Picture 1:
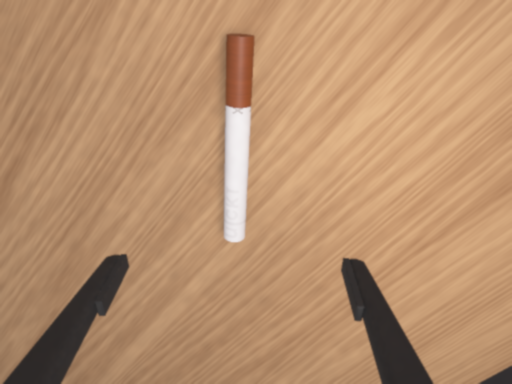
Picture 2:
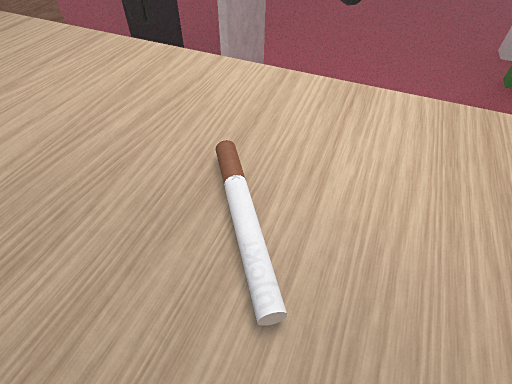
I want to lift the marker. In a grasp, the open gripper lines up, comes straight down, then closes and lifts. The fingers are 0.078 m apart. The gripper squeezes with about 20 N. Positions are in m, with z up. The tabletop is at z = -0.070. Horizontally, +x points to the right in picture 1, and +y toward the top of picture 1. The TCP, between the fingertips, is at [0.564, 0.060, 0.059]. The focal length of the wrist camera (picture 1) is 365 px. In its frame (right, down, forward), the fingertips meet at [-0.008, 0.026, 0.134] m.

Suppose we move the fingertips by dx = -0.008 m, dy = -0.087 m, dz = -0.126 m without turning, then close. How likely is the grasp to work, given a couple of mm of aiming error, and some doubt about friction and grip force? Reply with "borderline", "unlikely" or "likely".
unlikely
